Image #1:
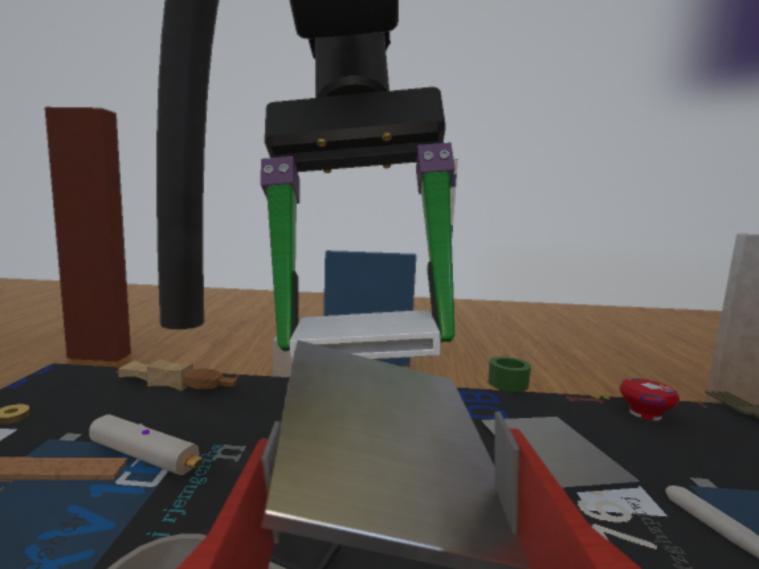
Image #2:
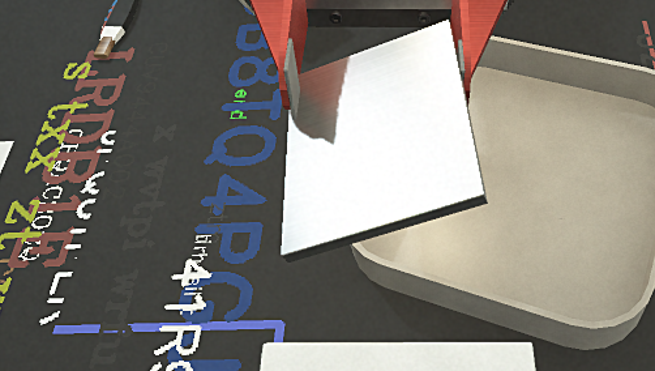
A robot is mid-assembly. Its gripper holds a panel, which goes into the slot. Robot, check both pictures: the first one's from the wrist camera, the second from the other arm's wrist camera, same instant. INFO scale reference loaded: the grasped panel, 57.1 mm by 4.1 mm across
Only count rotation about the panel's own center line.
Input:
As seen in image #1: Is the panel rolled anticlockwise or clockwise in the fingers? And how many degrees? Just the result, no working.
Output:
21° clockwise
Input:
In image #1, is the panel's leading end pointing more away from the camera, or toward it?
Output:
Away
